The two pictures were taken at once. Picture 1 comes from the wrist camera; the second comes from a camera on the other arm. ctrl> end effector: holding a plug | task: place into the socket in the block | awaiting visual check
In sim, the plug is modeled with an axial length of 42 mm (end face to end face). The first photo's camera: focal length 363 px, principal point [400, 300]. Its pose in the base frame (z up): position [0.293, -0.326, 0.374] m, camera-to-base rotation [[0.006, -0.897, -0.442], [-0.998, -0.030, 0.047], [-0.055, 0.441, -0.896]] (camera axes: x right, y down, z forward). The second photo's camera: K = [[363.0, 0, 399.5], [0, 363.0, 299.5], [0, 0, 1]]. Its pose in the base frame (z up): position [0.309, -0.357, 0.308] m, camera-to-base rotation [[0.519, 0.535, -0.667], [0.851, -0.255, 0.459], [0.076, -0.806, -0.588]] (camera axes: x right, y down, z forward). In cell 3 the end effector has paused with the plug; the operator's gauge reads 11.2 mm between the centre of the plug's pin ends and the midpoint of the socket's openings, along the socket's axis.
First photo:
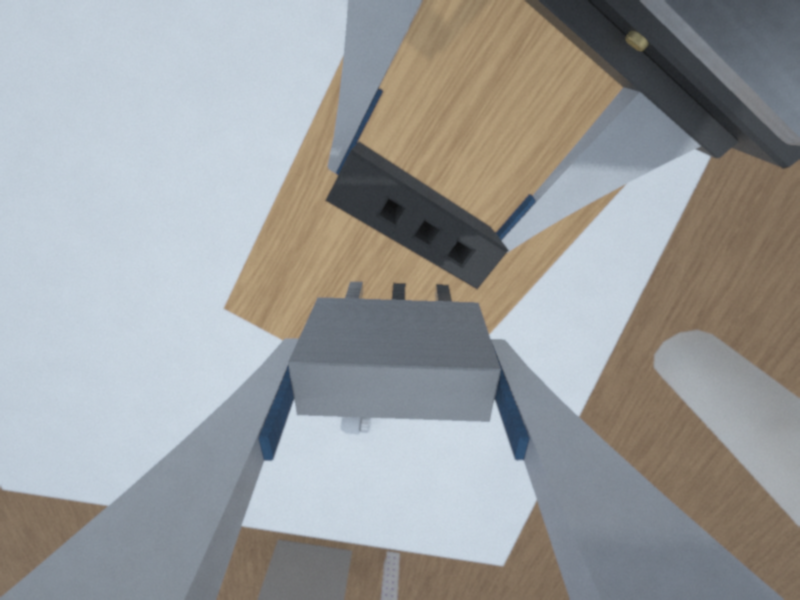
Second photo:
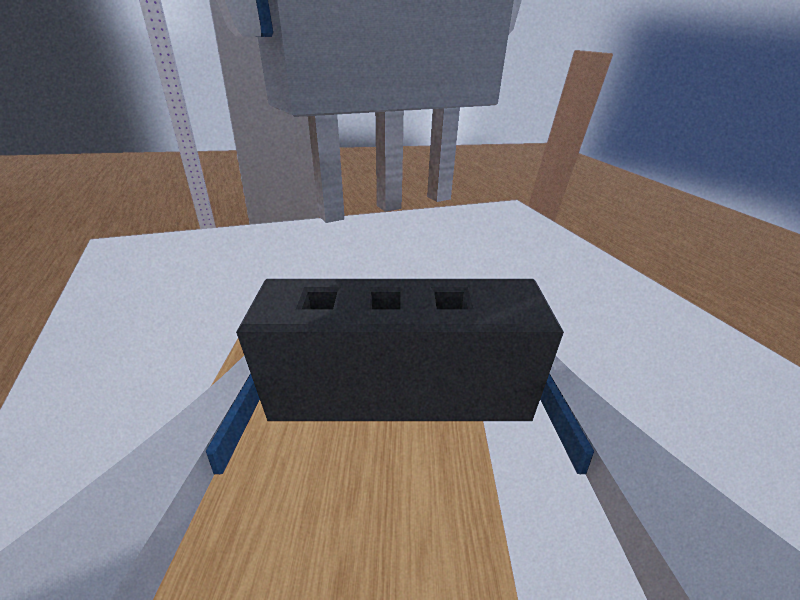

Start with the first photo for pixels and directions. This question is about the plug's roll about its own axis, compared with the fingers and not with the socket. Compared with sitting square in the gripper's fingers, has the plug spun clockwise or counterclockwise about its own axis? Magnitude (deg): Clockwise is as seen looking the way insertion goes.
0.8° clockwise
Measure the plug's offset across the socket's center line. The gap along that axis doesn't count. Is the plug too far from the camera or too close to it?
Too far from the camera, by 11.3 mm.
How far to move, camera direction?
11.3 mm toward the camera.
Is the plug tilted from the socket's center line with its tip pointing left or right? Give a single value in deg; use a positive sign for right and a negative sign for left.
1.9
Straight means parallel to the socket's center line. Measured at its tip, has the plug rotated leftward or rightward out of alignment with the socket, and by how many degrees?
Rightward, 1.9°
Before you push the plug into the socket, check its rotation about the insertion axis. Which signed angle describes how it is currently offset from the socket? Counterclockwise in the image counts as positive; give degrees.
+30.3°
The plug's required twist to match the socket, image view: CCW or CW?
CW
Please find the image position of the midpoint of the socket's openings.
[427, 233]
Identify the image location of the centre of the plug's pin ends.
[399, 288]
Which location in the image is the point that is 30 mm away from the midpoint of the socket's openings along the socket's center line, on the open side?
[437, 276]
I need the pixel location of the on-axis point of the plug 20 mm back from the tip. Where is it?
[397, 328]
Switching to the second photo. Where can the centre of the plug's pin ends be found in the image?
[389, 207]
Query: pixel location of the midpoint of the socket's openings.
[385, 297]
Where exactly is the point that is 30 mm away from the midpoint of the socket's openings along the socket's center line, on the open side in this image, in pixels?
[379, 115]
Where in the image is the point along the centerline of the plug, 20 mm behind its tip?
[389, 90]
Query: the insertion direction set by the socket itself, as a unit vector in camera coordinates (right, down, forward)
[0.00, 0.81, 0.59]
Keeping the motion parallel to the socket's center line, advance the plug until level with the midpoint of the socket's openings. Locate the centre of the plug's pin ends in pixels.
[390, 257]
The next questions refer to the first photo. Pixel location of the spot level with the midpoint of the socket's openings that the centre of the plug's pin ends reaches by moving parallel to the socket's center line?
[398, 272]
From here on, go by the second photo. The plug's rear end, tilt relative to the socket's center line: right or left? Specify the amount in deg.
1.2° right
